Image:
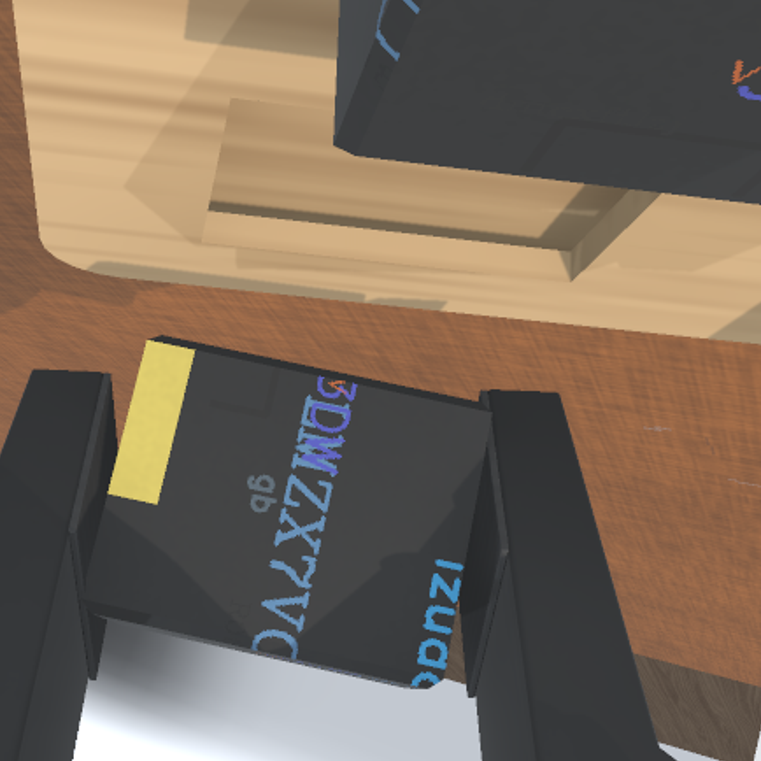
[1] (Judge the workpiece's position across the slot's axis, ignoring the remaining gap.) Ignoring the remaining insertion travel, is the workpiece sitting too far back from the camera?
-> Yes.
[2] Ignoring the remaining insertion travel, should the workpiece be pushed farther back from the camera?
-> No.
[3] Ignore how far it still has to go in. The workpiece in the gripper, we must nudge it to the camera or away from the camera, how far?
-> To the camera, 12 mm.
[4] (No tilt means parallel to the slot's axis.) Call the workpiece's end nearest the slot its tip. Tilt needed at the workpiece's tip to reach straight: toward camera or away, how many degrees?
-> Away, 2.6°
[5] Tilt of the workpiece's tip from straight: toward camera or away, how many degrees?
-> Toward, 2.6°
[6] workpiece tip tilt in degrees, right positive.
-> 9.5
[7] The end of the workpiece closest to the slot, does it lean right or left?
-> It leans right.
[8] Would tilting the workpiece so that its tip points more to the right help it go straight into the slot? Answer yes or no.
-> no
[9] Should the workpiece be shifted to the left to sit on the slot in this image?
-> No
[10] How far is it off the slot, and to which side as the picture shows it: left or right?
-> 9 mm to the left
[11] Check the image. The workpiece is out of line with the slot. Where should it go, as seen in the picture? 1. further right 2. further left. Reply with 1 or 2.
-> 1
